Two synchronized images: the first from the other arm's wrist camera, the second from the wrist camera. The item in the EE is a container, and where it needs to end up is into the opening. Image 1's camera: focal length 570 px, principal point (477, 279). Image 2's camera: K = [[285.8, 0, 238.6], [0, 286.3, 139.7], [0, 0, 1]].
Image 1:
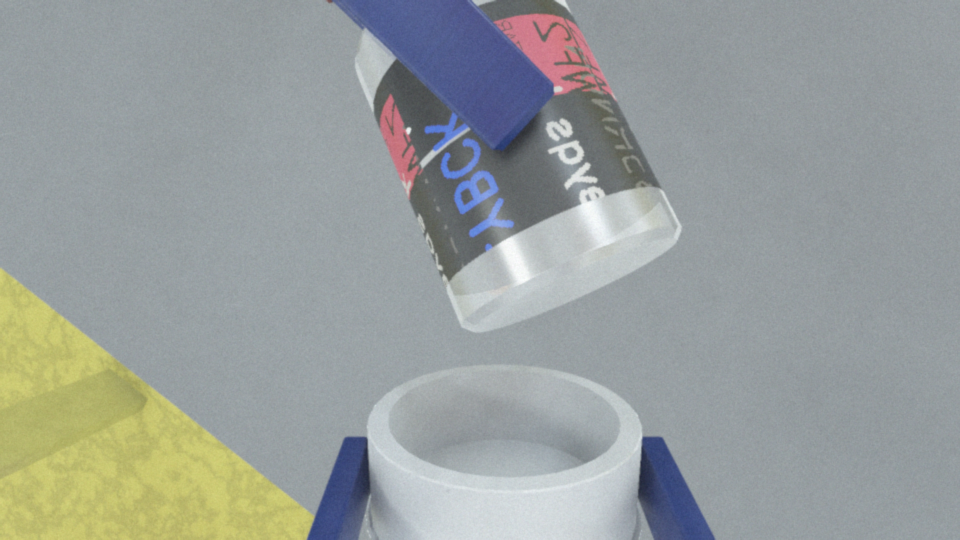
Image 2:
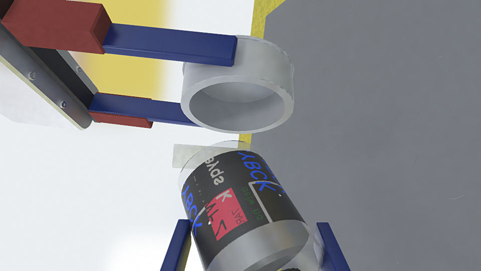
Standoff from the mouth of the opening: 3.76 cm
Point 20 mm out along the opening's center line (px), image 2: (236, 138)
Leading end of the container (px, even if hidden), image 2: (220, 172)
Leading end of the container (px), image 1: (572, 288)

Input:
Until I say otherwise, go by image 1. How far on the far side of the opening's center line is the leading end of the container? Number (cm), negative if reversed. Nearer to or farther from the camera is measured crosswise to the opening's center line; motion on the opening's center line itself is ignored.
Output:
-0.83
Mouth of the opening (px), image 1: (503, 413)

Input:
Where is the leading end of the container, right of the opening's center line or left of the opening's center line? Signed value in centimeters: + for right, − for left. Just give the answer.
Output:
1.69
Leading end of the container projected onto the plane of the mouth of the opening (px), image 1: (567, 431)
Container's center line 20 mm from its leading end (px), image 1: (539, 215)

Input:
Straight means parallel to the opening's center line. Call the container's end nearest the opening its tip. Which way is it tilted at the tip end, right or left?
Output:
right
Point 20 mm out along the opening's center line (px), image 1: (504, 343)

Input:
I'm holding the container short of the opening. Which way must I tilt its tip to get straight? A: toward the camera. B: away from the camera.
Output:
B
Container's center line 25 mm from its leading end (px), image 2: (234, 202)
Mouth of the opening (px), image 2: (237, 110)
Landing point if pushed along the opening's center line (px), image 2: (223, 121)

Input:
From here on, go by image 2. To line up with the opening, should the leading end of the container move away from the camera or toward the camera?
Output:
Toward

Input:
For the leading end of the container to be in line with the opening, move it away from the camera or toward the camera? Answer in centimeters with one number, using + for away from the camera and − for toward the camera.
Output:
-1.64
